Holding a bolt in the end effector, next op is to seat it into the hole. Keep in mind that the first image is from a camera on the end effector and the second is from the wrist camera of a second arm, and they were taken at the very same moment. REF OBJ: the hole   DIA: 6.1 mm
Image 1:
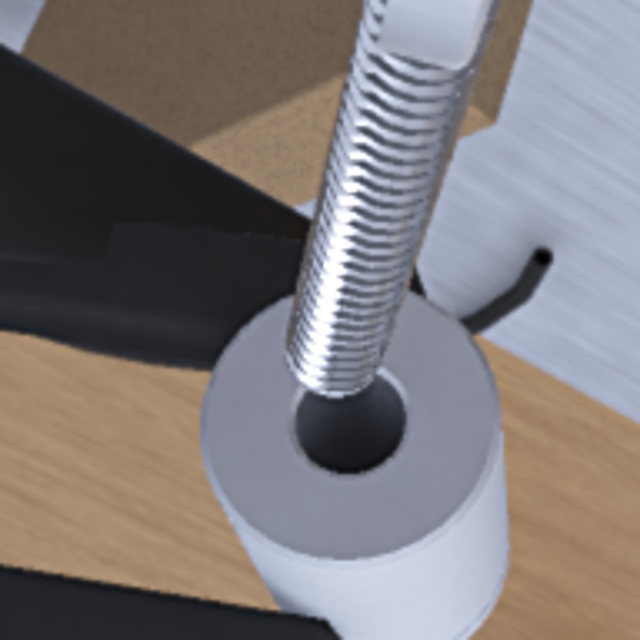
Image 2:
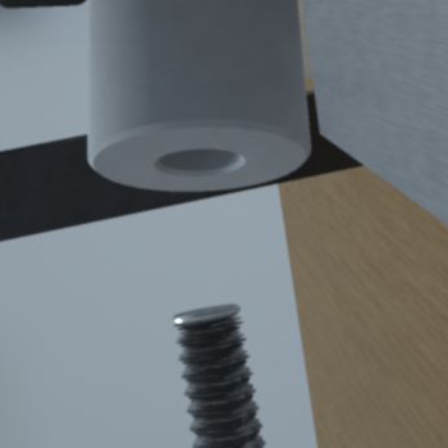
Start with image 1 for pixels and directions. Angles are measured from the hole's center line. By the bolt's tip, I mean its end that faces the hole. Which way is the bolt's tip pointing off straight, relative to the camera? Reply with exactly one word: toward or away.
toward
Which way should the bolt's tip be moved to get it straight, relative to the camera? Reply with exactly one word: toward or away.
away
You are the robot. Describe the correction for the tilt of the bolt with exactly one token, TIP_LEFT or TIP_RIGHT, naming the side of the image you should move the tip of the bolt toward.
TIP_RIGHT
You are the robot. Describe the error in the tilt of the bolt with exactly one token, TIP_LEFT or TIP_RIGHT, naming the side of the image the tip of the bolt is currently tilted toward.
TIP_LEFT
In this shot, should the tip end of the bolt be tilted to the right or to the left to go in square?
It should be tilted to the right.
